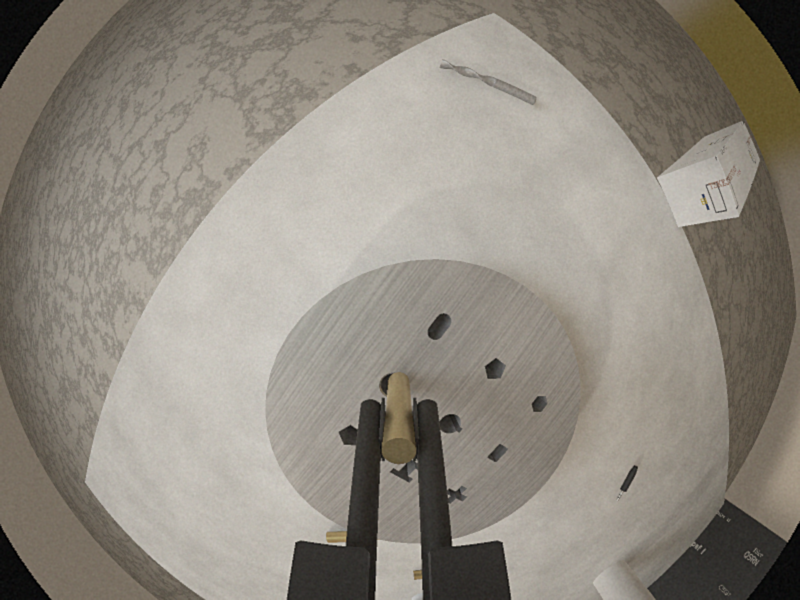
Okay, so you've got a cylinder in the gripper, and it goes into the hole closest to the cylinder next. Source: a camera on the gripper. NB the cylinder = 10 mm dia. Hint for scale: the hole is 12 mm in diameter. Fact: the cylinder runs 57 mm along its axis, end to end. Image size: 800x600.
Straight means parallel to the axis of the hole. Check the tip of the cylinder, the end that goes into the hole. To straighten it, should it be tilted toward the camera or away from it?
Away from it
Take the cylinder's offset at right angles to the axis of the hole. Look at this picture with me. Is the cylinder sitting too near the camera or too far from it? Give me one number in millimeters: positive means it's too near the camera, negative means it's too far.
+2.1 mm
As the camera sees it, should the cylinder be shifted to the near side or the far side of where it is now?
the far side
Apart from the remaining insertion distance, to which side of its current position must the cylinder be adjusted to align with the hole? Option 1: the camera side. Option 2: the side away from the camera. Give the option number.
2
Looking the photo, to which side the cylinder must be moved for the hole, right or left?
Left
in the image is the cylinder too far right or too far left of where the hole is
too far right
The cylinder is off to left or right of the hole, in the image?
Right
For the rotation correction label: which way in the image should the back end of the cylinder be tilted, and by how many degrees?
Right, 1.5°
